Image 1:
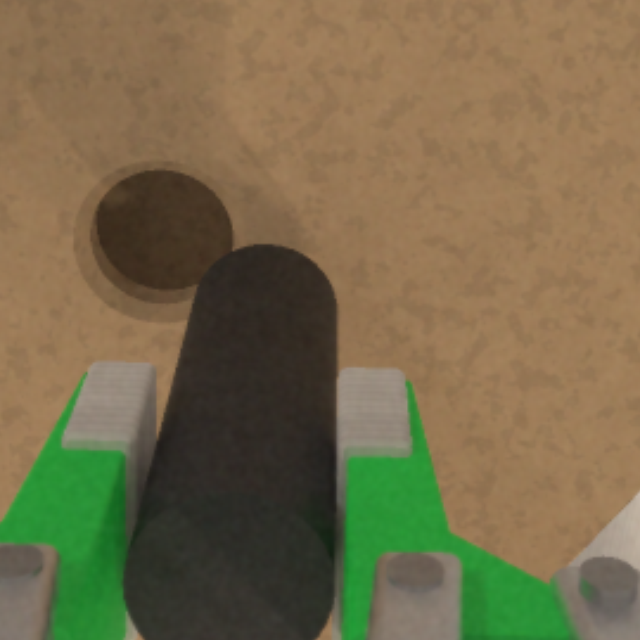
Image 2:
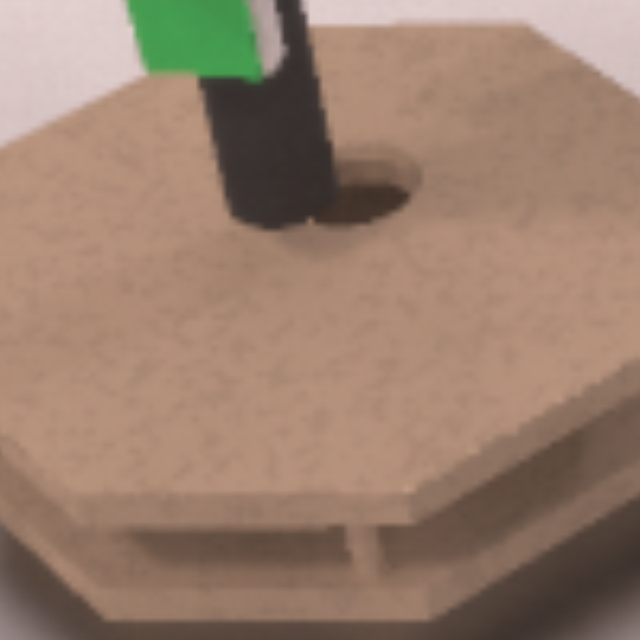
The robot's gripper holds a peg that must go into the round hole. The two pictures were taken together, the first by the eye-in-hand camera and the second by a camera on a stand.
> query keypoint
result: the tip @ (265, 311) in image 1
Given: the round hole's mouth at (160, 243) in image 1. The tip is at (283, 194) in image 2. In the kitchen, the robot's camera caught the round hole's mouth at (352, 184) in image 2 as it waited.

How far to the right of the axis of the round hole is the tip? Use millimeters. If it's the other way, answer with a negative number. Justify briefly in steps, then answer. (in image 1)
Tip at (265, 311), round hole at (160, 243)
Gap along the axis ≈ 8.6 mm
Pushed straight in, it lands at (268, 285)
Its miss has a component of 115.5 px right
Scale that way ≈ 7.29 px/mm
Offset = 115.5 / 7.29 = 15.8 mm
Answer: 15.8
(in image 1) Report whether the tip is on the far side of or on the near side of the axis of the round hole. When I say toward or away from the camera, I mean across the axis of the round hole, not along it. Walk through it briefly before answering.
Image 1: tip at (265, 311), round hole at (160, 243)
Image 2: tip at (283, 194), round hole at (352, 184)
Let g be the gap along the axis, d the offset away from image 1's camera, and s the offset to the right in image 1
s ≈ 15.8 mm
In image 1 it looks 4.1 mm out along the axis: 0.38 g + 0.92 d - 0.1 s = 4.1
In image 2 it looks 0.5 mm out along the axis: 0.81 g + 0.35 d - 0.47 s = 0.5
Solving: g = 8.7 mm, d = 2.6 mm
Answer: Far side
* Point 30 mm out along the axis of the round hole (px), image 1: (126, 337)
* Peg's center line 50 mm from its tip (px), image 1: (237, 525)
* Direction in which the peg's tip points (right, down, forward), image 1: [-0.01, -0.25, 0.97]
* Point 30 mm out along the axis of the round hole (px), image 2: (323, 39)
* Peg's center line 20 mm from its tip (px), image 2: (262, 96)
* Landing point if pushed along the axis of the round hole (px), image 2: (292, 235)
